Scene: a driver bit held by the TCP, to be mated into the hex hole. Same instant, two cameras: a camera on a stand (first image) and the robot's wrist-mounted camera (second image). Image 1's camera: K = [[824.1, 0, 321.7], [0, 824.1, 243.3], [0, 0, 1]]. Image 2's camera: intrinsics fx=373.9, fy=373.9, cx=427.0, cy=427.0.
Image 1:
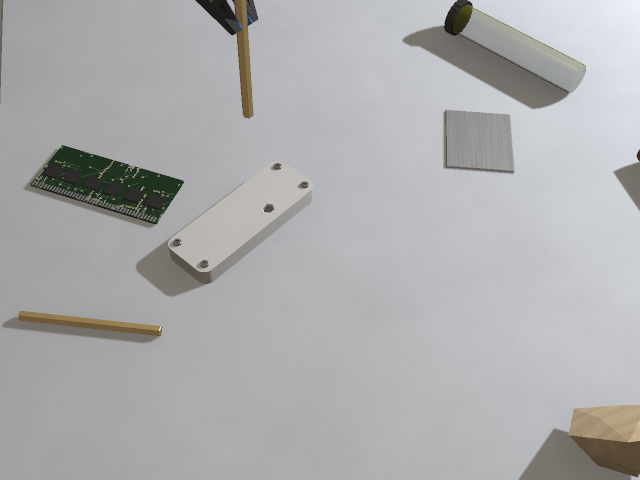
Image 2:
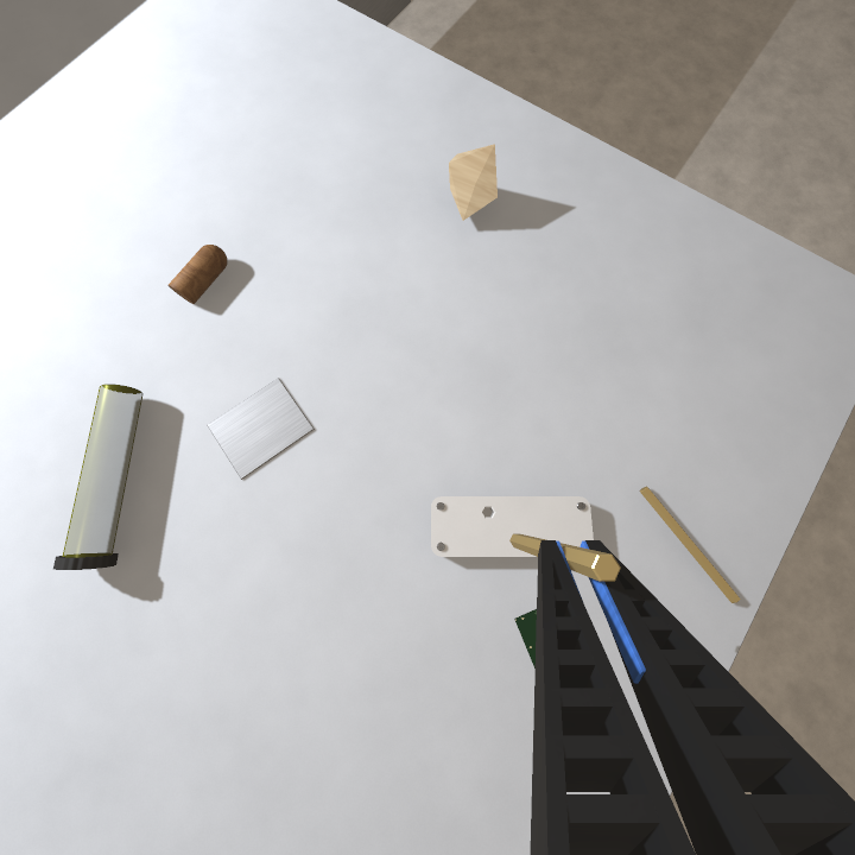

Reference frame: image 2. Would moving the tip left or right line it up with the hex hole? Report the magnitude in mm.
0.3 mm left
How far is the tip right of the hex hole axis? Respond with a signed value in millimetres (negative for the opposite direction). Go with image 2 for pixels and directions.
0.3
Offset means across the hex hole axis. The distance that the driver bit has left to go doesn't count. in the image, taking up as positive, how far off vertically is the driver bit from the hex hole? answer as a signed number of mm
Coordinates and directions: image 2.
-11.2 mm
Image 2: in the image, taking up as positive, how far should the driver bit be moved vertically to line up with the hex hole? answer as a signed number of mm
+11.2 mm
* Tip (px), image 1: (248, 115)
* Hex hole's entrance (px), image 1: (267, 208)
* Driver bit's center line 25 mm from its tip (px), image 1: (245, 78)
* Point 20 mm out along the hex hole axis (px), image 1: (266, 184)
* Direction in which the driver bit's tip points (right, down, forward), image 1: [-0.02, 0.63, 0.78]
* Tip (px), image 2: (516, 540)
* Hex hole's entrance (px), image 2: (488, 512)
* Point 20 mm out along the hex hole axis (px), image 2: (494, 512)
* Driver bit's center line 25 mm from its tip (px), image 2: (534, 545)
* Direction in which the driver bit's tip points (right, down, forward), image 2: [0.00, 0.22, 0.97]
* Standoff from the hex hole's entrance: 65.5 mm
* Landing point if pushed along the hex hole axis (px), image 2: (490, 532)
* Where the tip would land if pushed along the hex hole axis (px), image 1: (254, 198)
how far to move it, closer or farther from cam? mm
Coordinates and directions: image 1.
closer, 8.0 mm
